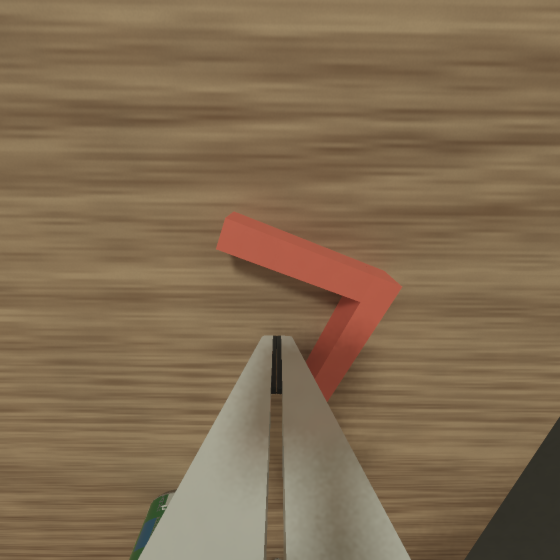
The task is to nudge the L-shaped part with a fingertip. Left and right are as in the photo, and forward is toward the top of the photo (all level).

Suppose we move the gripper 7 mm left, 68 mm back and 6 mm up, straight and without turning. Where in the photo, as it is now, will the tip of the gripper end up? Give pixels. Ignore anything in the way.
[266, 423]

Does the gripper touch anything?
No
